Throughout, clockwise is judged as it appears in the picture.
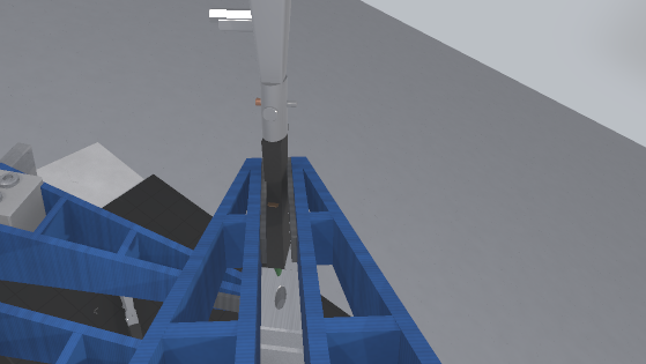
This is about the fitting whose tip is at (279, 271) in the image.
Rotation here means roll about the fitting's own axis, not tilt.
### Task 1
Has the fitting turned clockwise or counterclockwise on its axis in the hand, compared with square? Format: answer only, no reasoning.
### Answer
Clockwise
